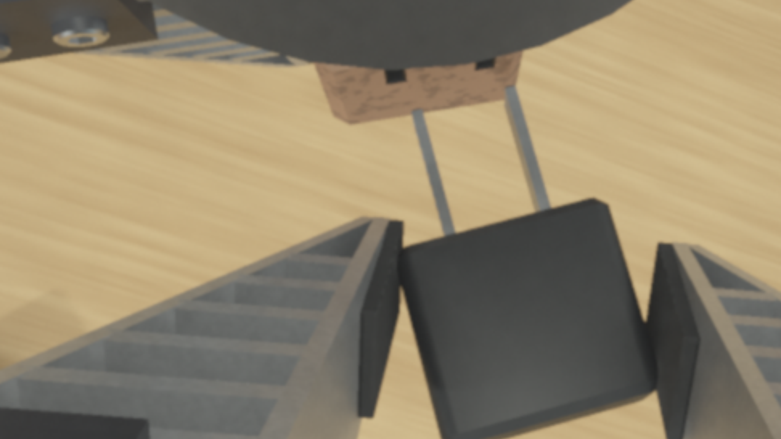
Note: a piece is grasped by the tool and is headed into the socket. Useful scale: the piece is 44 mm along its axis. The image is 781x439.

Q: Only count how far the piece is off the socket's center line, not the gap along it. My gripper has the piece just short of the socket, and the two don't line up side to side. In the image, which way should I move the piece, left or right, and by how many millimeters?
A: Left, 2 mm
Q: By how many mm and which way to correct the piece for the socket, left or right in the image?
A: 2 mm left
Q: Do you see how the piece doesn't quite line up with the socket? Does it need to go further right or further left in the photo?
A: It needs to go further left.
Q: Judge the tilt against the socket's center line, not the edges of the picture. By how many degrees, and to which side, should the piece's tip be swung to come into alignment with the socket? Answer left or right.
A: 5 degrees, right
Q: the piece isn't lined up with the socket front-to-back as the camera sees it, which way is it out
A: forward, toward the camera
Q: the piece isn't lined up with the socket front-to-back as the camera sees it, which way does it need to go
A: back, away from the camera
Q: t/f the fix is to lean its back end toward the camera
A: false
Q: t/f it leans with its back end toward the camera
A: true
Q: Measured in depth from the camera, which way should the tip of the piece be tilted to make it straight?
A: Toward the camera
